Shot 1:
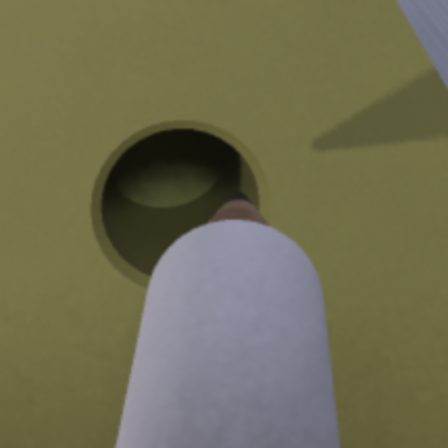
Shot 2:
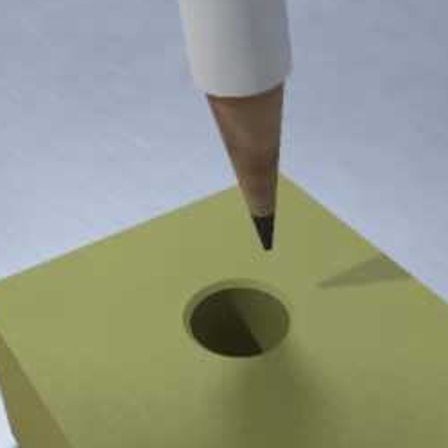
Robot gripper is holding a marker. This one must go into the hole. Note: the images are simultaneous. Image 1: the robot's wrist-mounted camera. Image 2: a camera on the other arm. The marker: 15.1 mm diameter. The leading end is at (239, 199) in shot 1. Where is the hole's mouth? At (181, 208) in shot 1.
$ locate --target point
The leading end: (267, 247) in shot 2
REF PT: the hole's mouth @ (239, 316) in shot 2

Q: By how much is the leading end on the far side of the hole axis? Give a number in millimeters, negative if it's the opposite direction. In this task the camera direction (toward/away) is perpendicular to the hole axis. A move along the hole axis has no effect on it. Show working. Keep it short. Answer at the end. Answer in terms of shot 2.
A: Shot 2: leading end at (267, 247), hole at (239, 316)
Shot 1: leading end at (239, 199), hole at (181, 208)
Let g be the gap along the axis, d the offset away from shot 2's camera, and s the offset to the right in shot 2
s ≈ 5.1 mm
In shot 2 it looks 11.7 mm out along the axis: 0.72 g + 0.69 d - 0.02 s = 11.7
In shot 1 it looks 0.7 mm out along the axis: 0.27 g - 0.92 d + 0.3 s = 0.7
Solving: g = 12.1 mm, d = 4.5 mm
Answer: 4.5
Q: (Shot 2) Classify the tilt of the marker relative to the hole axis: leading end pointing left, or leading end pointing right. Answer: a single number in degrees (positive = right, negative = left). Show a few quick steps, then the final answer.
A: Leading end at (267, 247)
30 mm back along its center line: (246, 99)
If it were straight, that would be at (268, 96)
The difference has a component of 22.1 px left
At about 6.53 px/mm, that's 22.1 / 6.53 = 3.4 mm
Its tail end leans asin(3.4 / 30) = 7° that way, so its leading end points right
Answer: 7
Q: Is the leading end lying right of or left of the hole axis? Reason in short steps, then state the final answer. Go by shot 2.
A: Leading end at (267, 247), hole at (239, 316)
Gap along the axis ≈ 12.1 mm
Pushed straight in, it lands at (267, 299)
Its miss has a component of 28.1 px right
Scale that way ≈ 5.55 px/mm
Offset = 28.1 / 5.55 = 5.1 mm
Answer: right
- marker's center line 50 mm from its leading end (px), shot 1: (232, 366)
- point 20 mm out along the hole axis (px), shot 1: (195, 258)
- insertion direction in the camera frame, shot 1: [-0.09, -0.20, 0.98]
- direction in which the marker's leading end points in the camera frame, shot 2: [0.15, 0.78, 0.60]
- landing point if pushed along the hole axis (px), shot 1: (228, 172)
